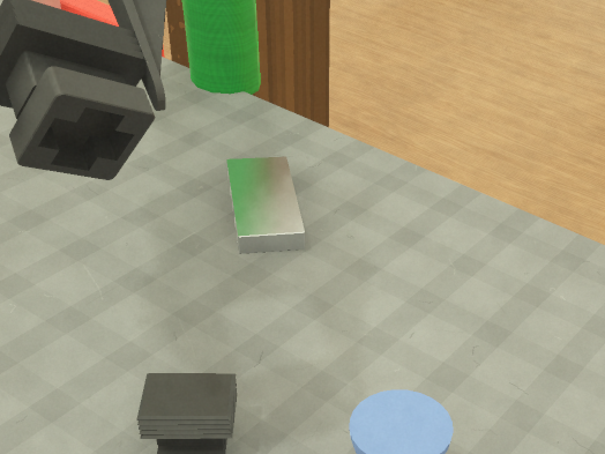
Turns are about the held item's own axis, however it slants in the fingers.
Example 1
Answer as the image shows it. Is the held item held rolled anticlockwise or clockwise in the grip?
Clockwise
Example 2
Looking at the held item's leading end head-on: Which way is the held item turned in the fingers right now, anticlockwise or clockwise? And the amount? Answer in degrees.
28.4° clockwise
